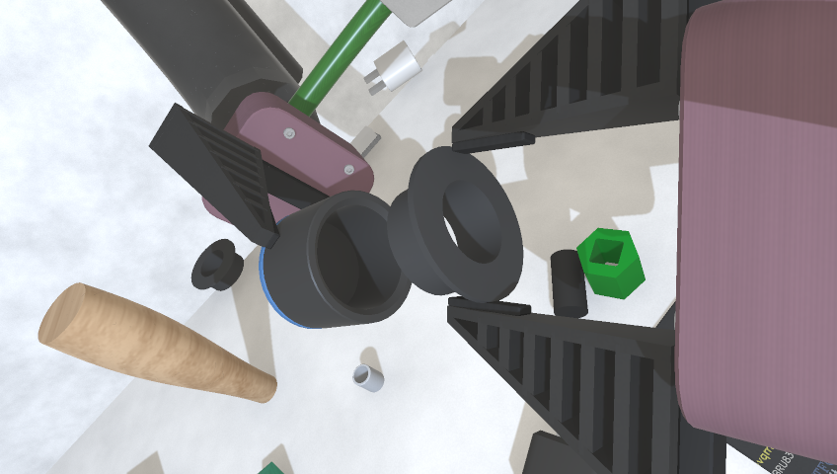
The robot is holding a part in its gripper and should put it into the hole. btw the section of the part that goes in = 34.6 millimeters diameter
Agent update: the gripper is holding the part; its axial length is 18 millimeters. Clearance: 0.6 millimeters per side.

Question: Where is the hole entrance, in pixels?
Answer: (366, 255)
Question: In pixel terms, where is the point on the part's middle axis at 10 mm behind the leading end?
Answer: (453, 230)
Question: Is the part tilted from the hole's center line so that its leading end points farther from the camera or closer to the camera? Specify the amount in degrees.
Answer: 2° closer
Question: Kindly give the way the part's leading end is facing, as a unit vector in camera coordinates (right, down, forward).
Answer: [-0.68, 0.32, 0.66]
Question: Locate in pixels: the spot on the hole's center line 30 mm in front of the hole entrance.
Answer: (429, 238)
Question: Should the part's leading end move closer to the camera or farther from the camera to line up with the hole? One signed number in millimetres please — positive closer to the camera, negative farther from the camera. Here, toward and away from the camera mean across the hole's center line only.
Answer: 5.9
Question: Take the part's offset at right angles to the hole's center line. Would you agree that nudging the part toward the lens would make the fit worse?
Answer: No
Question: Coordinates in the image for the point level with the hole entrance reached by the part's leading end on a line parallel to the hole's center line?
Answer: (379, 254)
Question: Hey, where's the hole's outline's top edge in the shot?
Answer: (352, 203)
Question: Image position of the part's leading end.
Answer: (430, 240)
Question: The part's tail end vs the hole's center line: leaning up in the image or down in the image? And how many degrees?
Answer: 8° up
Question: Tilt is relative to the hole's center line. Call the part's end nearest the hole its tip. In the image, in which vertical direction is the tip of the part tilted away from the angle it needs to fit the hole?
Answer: Down
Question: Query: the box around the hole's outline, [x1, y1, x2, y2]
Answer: [320, 203, 405, 308]
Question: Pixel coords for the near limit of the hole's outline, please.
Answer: (322, 266)
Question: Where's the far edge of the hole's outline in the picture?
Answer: (403, 245)
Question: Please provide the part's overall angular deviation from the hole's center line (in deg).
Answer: 8
